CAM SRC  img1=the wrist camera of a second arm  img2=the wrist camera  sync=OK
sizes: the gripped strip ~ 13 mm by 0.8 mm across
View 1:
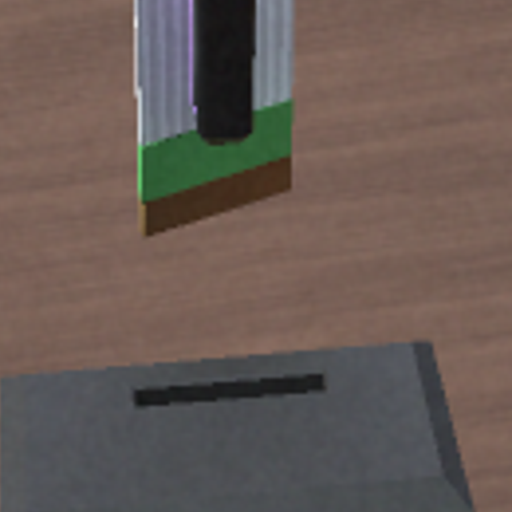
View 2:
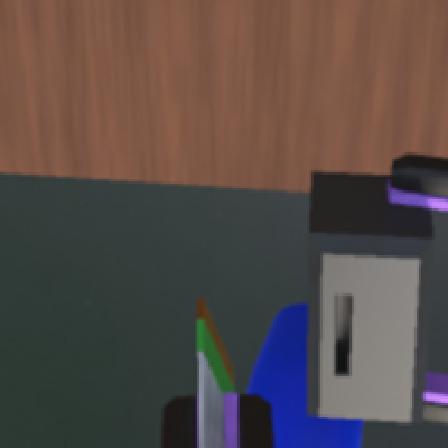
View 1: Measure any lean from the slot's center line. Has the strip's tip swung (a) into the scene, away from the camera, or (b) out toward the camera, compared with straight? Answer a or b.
a
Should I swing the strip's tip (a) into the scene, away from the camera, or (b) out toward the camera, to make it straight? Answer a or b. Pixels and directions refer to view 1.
b
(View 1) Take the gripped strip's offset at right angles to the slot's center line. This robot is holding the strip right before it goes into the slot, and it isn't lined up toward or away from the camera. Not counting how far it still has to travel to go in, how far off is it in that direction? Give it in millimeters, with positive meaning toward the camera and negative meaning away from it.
-17.8 mm
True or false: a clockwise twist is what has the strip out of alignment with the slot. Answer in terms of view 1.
False
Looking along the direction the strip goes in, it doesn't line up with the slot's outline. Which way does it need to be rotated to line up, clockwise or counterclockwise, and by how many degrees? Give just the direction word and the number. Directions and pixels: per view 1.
clockwise 18
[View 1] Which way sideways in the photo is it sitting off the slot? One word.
left
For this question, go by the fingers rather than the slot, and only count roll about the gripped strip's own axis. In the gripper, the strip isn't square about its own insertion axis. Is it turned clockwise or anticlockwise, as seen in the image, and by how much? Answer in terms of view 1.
anticlockwise, 18°
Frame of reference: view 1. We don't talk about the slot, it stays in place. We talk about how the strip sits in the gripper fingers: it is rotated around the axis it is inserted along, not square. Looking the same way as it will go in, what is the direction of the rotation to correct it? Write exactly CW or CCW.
CW
